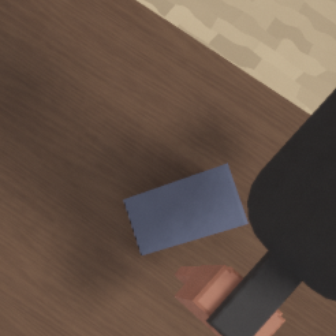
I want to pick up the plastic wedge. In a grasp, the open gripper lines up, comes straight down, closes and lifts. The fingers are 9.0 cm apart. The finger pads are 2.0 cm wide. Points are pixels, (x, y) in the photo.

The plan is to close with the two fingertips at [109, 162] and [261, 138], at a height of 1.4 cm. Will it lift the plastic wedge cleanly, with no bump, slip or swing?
No
